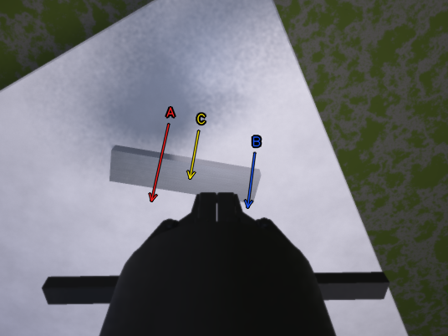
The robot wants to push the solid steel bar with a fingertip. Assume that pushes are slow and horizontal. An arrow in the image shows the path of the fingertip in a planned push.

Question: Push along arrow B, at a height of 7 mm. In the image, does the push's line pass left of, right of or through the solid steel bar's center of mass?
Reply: Right of it

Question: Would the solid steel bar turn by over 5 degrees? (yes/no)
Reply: yes
